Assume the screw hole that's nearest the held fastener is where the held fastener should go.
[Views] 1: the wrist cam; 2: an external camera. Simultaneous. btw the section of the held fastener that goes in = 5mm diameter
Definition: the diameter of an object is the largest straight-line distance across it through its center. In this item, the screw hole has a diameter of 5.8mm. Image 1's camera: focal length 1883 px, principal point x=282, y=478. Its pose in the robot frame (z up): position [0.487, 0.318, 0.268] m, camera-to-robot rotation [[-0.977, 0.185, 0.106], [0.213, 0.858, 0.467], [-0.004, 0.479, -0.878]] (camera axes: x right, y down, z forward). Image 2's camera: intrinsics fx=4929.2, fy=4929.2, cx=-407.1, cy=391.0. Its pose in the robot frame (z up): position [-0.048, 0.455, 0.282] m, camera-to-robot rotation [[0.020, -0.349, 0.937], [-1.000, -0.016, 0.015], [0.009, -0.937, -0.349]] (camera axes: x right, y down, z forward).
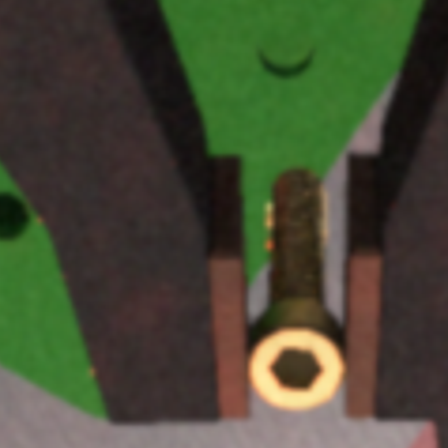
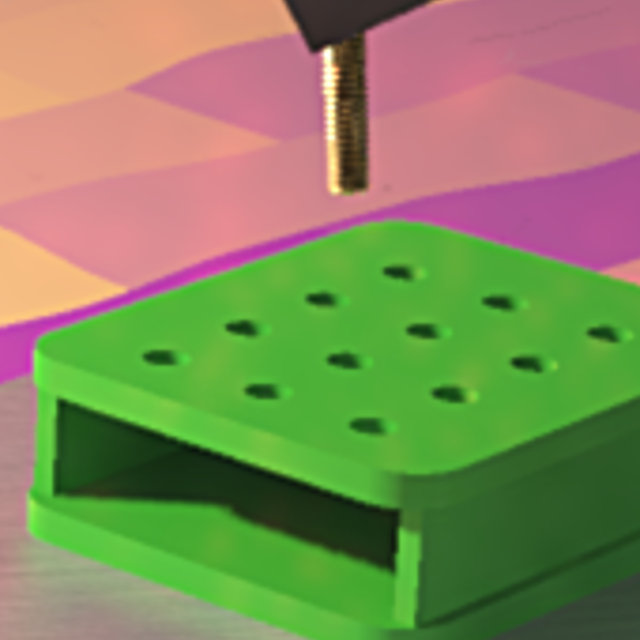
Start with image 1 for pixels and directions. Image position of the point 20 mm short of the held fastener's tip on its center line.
x=296, y=294
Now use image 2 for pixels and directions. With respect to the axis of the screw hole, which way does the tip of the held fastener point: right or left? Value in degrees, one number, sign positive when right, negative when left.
+5
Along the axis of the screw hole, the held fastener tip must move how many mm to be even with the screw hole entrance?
29.4 mm
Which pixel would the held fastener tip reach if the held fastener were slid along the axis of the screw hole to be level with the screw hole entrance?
x=334, y=425
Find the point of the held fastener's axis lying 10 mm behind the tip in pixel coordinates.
x=347, y=106
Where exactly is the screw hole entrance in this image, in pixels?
x=373, y=426
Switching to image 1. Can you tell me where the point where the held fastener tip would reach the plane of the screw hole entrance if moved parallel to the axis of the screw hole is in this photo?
x=296, y=93
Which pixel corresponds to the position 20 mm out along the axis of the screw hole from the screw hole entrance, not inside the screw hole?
x=285, y=110
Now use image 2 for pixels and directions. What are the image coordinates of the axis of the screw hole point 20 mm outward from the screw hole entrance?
x=384, y=265
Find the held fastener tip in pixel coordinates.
x=349, y=189
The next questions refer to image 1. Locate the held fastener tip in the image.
x=297, y=190
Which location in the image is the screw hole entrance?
x=285, y=51
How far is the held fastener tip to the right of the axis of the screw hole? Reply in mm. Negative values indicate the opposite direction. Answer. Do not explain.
+1.2
